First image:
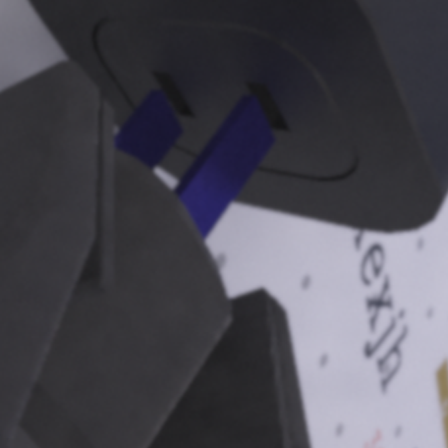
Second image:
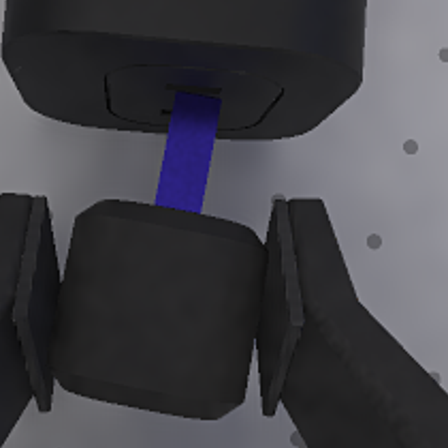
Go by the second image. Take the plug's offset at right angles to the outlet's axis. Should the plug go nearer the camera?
Yes

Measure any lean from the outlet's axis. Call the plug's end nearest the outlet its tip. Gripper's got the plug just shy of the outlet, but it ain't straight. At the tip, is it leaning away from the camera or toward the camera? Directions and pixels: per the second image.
Away

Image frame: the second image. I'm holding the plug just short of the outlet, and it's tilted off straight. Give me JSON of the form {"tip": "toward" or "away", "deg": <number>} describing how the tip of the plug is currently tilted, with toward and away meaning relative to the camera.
{"tip": "away", "deg": 2}

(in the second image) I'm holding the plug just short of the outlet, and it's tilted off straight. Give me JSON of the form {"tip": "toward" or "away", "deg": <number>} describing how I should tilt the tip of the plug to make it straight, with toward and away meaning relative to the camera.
{"tip": "toward", "deg": 2}

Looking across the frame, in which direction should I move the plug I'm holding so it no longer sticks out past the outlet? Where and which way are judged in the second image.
To the left.

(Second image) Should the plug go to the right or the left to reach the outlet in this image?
The left

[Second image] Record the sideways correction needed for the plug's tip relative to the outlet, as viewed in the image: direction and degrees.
Left, 6°

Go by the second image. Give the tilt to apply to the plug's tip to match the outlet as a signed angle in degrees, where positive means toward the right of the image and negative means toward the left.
-6°
